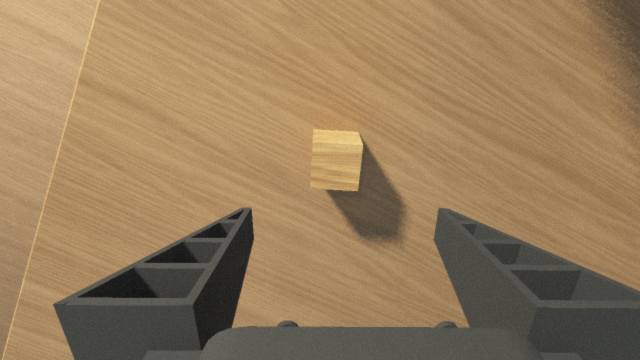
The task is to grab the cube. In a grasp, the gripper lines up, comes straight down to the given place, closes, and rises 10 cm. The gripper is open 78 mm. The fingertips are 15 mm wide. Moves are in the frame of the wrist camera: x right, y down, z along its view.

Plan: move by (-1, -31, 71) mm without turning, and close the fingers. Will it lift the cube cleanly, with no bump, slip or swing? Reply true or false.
true
